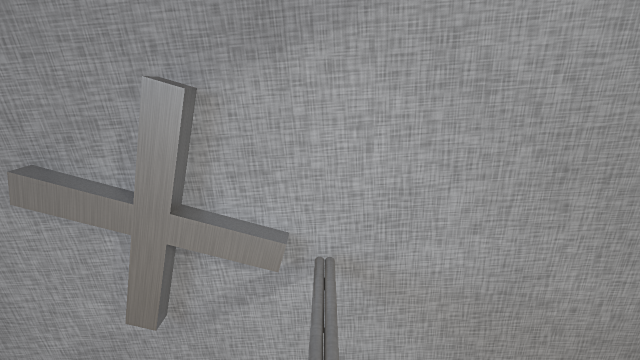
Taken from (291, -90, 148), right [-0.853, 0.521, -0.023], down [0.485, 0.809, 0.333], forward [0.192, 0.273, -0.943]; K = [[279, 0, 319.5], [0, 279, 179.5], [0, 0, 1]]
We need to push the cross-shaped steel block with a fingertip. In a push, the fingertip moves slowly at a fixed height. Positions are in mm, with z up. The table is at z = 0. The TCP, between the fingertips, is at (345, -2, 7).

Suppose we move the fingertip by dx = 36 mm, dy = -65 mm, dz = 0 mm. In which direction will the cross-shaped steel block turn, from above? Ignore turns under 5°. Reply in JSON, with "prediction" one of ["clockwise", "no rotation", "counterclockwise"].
{"prediction": "counterclockwise"}

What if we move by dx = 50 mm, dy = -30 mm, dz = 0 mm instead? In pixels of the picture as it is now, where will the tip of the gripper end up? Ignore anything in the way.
(227, 263)

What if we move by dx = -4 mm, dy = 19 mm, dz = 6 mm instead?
(346, 289)

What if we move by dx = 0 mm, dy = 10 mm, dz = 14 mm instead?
(333, 293)

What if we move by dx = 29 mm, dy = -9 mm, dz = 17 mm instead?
(271, 293)
